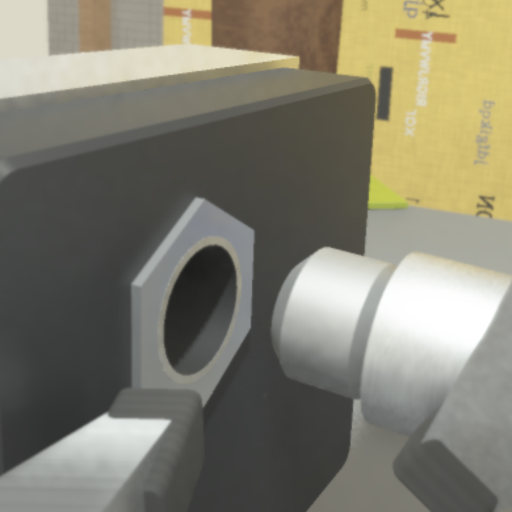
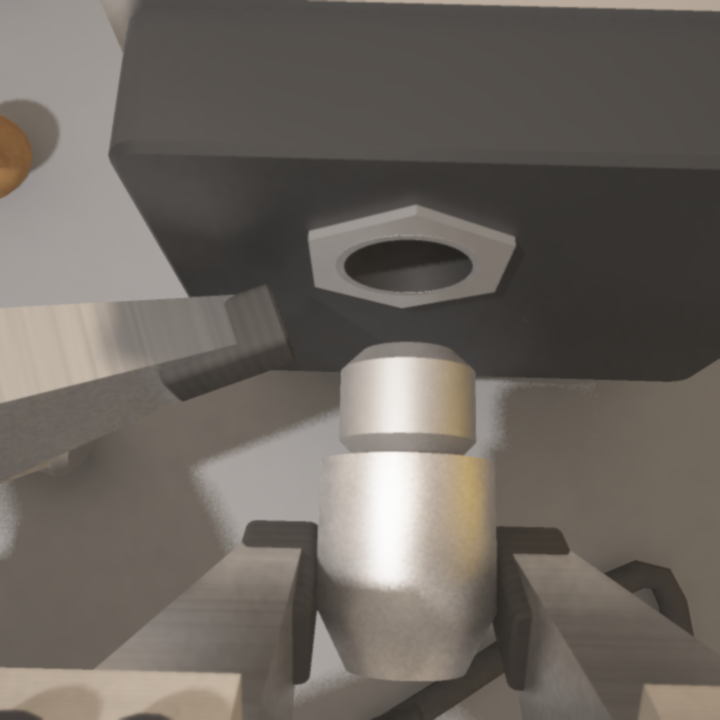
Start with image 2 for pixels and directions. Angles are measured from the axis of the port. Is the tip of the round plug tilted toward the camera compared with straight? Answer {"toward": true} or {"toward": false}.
{"toward": true}
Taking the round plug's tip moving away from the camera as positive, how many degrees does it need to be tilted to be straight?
3°
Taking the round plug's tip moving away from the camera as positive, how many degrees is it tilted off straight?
-3°
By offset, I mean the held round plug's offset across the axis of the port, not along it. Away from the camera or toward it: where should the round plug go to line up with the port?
Away from it
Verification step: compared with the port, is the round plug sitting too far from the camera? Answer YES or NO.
NO
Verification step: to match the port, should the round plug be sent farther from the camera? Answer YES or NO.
YES
